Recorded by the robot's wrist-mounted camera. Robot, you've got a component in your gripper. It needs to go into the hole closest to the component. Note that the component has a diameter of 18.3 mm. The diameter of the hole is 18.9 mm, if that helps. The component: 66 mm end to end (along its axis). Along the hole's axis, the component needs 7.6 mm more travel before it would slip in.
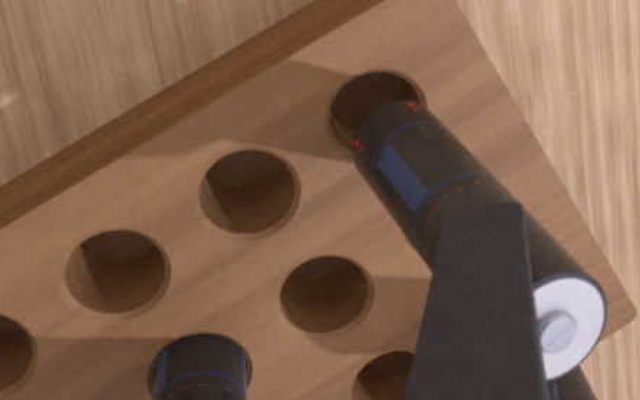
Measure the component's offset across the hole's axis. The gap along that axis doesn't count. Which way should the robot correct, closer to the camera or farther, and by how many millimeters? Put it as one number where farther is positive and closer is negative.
-3.1 mm

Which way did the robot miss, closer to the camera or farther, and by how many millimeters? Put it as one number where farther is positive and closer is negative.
+3.1 mm

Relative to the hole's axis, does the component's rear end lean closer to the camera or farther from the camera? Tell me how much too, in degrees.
farther, 4°

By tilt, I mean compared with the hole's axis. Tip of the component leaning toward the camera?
Yes
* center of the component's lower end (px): (395, 142)
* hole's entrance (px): (376, 116)
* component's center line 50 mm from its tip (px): (508, 275)
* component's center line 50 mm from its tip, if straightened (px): (449, 283)
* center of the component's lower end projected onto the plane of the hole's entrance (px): (389, 126)
